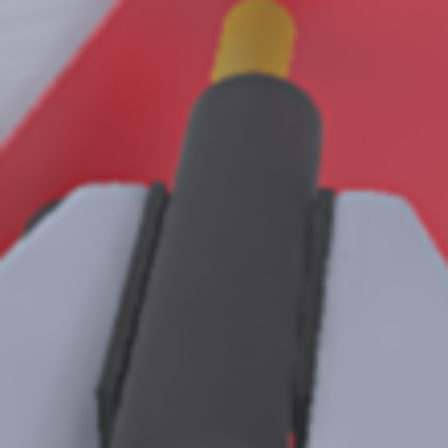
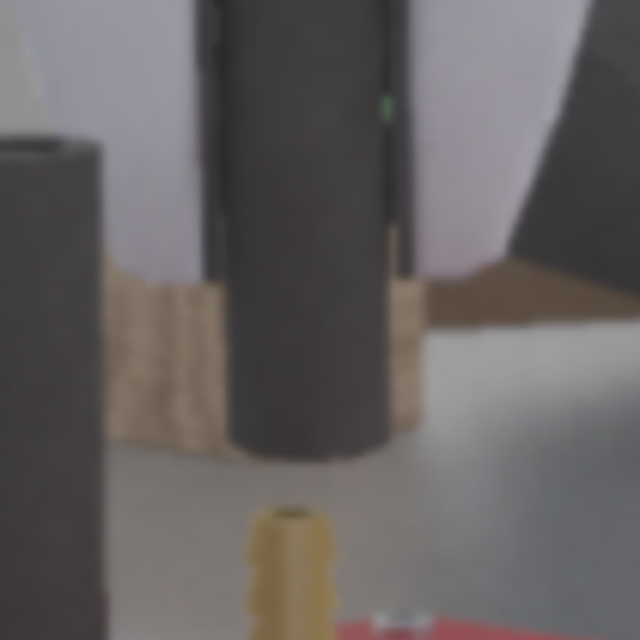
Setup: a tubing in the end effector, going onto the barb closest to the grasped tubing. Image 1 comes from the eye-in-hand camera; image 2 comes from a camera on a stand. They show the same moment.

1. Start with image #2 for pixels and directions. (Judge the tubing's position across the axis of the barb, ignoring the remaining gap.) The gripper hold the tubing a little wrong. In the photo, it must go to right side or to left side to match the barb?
Left side
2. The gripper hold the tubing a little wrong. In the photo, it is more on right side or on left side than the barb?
Right side
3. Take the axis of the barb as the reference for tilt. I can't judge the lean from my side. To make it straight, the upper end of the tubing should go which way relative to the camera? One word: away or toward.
away
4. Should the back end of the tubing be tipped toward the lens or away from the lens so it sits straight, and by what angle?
Away from the lens, 4°
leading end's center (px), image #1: (256, 128)
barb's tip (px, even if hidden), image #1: (245, 99)
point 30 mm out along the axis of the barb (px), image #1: (204, 311)
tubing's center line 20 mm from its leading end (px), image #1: (229, 284)
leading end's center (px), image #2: (309, 441)
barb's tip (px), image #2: (290, 513)
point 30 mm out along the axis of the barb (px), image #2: (286, 59)
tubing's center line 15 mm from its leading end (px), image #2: (305, 218)
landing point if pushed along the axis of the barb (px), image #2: (309, 513)
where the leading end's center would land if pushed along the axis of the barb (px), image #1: (261, 100)
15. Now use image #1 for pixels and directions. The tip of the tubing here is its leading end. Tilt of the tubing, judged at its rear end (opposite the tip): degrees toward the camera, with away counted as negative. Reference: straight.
-4°
